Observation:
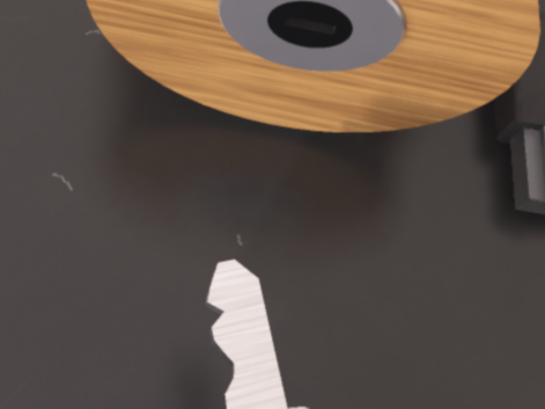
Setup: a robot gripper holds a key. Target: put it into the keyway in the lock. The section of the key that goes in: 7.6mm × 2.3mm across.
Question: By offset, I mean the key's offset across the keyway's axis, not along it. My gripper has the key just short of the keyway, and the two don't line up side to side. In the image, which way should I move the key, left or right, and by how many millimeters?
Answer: Right, 6.9 mm
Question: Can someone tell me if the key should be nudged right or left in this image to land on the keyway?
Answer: It should be nudged right.
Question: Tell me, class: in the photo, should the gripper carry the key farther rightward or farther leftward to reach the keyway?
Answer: It should carry it farther rightward.
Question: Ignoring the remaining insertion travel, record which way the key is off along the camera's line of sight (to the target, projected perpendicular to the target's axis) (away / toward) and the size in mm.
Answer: Away, 5.2 mm
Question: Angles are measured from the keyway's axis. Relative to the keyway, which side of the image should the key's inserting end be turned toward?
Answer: Right
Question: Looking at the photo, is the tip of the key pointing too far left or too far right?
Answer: It's pointing too far left.
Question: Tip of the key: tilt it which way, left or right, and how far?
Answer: 22° to the right
